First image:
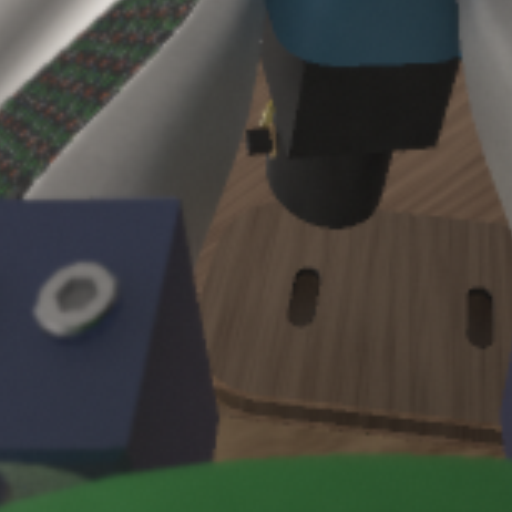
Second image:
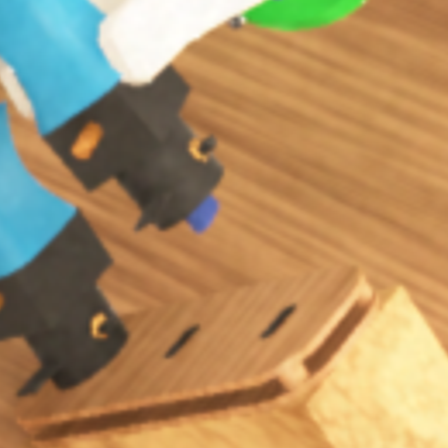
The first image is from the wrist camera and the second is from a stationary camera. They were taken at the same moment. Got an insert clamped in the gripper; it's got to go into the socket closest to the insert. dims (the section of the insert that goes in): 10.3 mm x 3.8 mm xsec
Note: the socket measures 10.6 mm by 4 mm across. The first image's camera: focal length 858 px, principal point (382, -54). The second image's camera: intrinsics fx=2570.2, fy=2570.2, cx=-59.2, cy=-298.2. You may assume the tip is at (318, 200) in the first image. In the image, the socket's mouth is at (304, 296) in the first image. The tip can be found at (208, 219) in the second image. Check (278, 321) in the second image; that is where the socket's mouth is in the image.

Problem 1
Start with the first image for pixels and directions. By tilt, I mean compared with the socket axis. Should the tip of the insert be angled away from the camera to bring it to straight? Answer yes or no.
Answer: yes
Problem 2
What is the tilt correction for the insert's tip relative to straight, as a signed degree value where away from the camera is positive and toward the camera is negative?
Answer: +3°
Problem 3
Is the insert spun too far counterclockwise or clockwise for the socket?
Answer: Counterclockwise
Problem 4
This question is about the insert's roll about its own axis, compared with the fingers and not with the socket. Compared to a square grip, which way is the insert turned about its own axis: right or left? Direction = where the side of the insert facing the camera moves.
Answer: right
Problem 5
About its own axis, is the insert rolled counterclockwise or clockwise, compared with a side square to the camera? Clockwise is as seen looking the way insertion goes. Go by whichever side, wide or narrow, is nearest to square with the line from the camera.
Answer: counterclockwise
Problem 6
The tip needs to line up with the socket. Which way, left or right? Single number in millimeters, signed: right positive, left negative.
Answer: -1.8
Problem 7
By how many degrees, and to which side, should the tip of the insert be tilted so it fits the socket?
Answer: 7° to the right
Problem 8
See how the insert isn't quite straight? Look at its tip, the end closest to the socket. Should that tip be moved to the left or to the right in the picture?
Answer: Right
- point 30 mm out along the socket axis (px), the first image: (307, 161)
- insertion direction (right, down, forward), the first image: [-0.06, 0.85, 0.53]
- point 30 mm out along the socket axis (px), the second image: (193, 192)
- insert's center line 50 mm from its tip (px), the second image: (39, 20)
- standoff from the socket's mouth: 23.5 mm
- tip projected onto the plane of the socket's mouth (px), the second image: (274, 319)
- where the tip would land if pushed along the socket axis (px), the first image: (315, 303)
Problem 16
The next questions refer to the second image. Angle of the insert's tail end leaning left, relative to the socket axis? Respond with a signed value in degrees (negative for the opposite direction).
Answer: 7
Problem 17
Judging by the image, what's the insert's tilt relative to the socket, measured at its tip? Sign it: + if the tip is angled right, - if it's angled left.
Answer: 7°
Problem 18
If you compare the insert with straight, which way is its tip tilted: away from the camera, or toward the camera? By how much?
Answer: Toward the camera, 3 degrees
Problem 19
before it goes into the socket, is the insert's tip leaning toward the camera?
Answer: yes
